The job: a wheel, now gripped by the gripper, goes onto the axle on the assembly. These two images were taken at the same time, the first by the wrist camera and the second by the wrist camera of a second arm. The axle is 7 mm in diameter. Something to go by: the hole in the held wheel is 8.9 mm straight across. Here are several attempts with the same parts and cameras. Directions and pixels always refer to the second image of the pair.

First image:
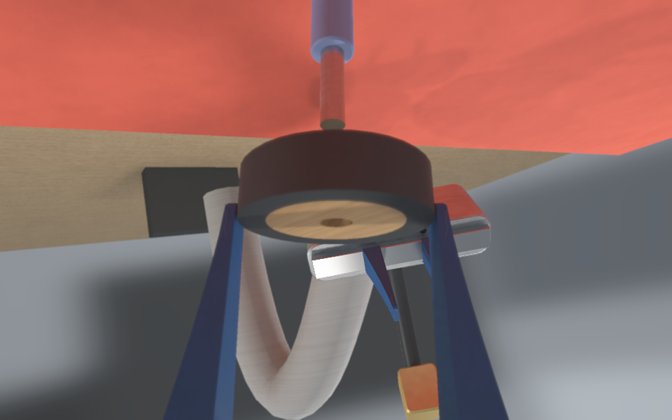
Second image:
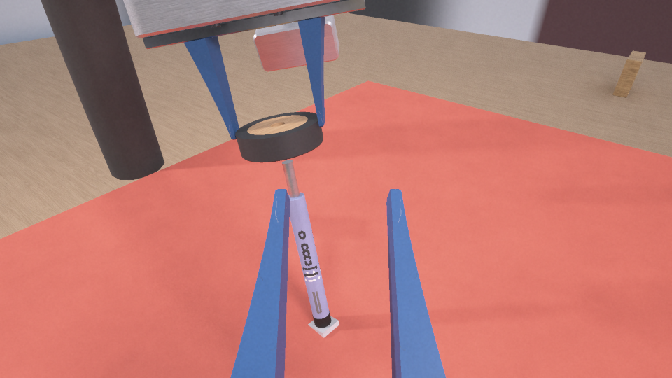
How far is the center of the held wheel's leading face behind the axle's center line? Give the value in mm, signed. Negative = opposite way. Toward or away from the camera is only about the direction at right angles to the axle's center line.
-5
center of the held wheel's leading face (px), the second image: [282, 146]
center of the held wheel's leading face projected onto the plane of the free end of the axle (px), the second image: [286, 164]

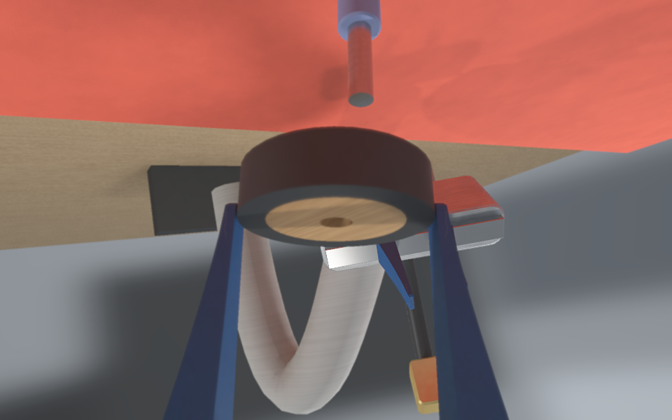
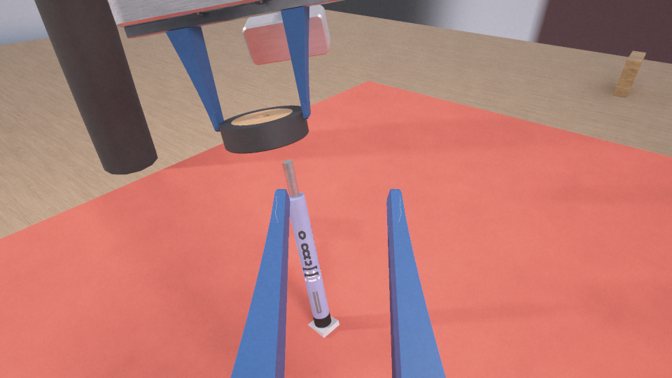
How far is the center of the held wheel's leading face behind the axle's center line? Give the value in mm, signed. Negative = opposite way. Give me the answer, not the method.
-6
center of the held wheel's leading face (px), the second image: [267, 139]
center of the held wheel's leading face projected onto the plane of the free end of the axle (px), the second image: [274, 167]

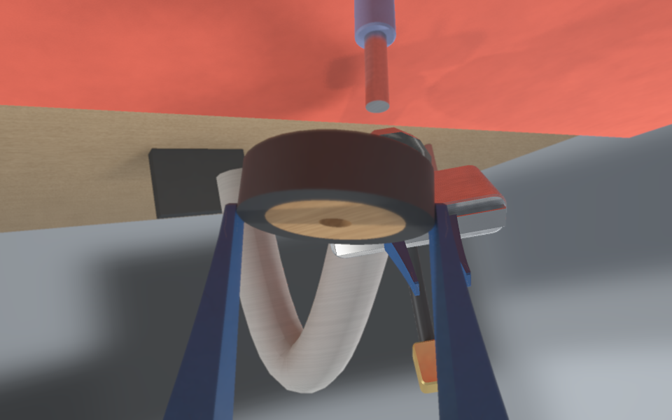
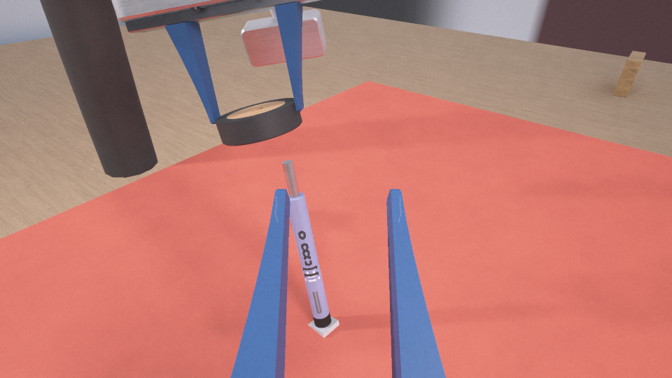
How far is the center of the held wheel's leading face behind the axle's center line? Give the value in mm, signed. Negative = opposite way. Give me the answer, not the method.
4
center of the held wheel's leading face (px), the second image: [262, 131]
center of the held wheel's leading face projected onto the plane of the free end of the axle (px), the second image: [270, 163]

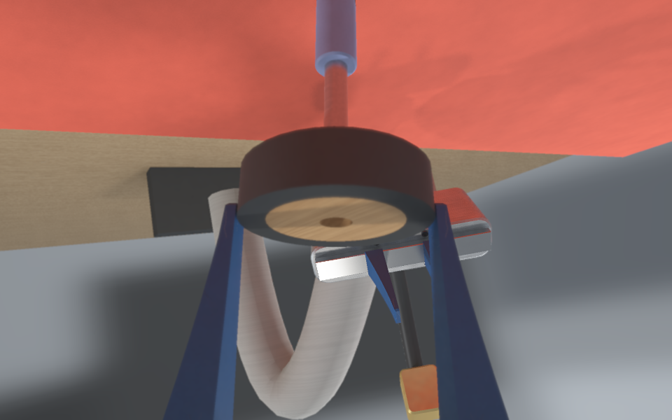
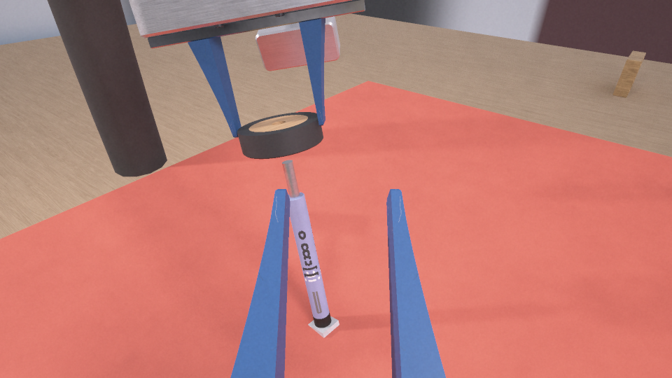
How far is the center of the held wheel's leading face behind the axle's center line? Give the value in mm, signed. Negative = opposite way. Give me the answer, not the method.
0
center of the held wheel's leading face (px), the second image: [283, 145]
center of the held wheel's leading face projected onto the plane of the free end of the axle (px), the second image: [287, 161]

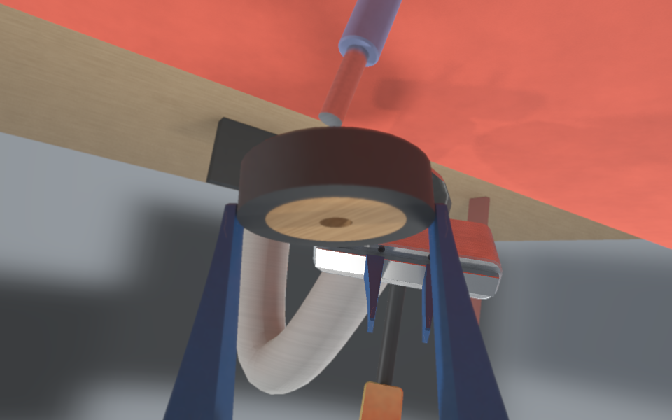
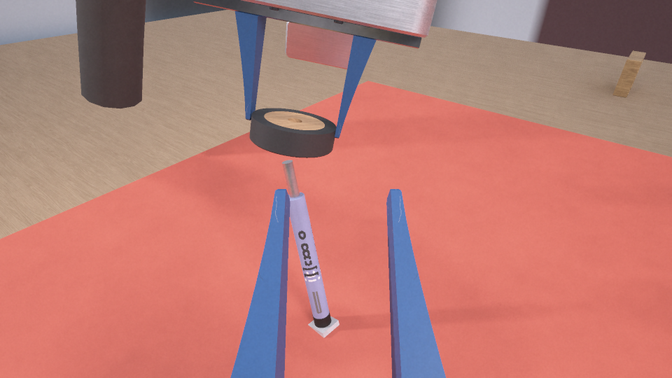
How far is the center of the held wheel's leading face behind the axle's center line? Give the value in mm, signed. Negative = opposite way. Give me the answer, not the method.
-5
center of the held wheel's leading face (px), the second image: [291, 142]
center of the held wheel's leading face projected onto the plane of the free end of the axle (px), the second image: [295, 162]
